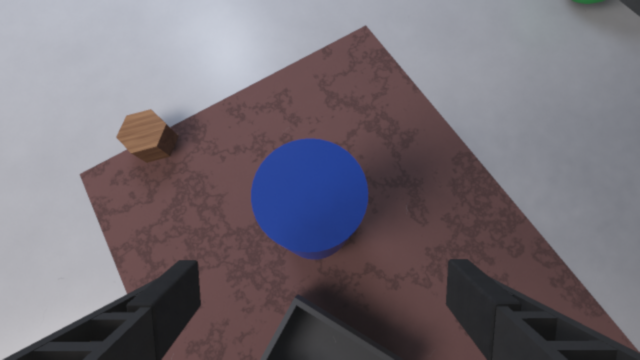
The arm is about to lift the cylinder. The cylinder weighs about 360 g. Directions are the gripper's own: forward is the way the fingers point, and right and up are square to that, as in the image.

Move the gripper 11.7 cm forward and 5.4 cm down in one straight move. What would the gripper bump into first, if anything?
Nothing

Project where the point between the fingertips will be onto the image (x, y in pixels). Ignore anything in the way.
(322, 275)

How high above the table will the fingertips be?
3.5 cm

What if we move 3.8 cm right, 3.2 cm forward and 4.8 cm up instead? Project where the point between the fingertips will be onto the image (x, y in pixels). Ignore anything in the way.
(405, 147)

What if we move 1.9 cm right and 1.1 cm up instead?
(374, 254)

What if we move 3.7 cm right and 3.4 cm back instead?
(472, 347)
